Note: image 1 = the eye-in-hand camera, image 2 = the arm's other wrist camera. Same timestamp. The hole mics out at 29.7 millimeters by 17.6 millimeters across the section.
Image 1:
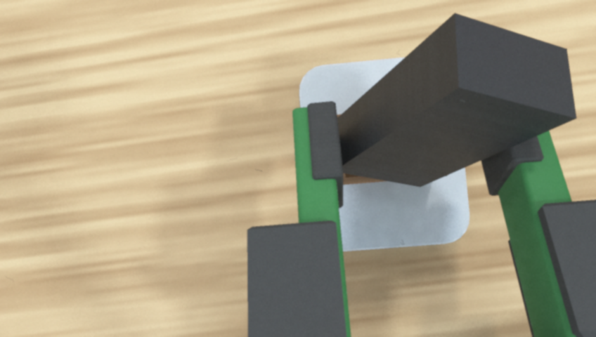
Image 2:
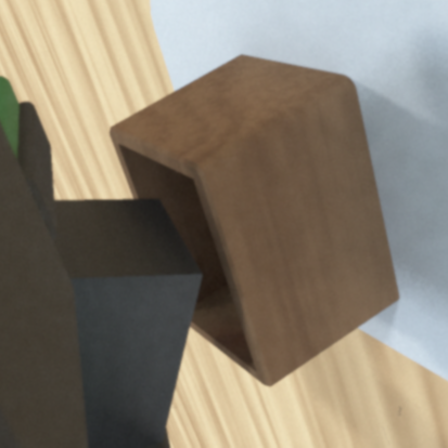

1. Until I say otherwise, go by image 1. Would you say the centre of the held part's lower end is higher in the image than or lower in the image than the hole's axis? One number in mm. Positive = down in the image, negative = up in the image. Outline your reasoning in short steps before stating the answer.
Tip at (378, 153), hole at (391, 145)
Gap along the axis ≈ 7.7 mm
Pushed straight in, it lands at (375, 155)
Its miss has a component of 10.1 px down in the image
Scale that way ≈ 3.25 px/mm
Offset = 10.1 / 3.25 = 3.1 mm
Answer: 3.1

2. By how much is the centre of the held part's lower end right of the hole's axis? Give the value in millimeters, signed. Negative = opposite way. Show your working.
Tip at (378, 153), hole at (391, 145)
Gap along the axis ≈ 7.7 mm
Pushed straight in, it lands at (375, 155)
Its miss has a component of 15.6 px left
Scale that way ≈ 3.29 px/mm
Offset = 15.6 / 3.29 = 4.7 mm
Answer: -4.7

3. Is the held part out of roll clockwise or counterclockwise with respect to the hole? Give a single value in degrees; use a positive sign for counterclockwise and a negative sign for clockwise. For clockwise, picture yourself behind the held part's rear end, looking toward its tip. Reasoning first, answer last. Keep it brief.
Across its tip, its midline runs from (378, 179) to (378, 128)
Matched to the hole, that would run from (383, 179) to (374, 127)
So it's rolled about 11° clockwise
Answer: -11

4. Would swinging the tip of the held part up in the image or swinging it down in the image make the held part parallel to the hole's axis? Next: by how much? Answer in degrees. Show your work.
Tip at (378, 153)
50 mm back along its center line: (503, 75)
If it were straight, that would be at (407, 135)
The difference has a component of 64.6 px up in the image
At about 5.11 px/mm, that's 64.6 / 5.11 = 12.6 mm
Its rear end leans asin(12.6 / 50) = 15° that way, so its tip points down in the image
Answer: up, 15 deg

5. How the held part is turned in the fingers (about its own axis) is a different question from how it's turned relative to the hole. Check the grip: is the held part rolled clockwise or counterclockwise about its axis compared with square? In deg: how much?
clockwise, 8 deg

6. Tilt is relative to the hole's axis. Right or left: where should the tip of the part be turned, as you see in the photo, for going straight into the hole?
right

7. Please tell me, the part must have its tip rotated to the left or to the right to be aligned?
To the right.

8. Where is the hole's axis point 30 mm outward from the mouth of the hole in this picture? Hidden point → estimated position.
(407, 134)

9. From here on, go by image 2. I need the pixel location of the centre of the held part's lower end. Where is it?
(160, 324)

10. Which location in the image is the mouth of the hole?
(186, 255)

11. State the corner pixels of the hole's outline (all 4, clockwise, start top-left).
(117, 142), (193, 178), (257, 372), (180, 313)

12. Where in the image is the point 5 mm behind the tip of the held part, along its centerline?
(122, 326)

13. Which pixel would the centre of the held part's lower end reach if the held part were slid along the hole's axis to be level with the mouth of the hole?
(208, 293)
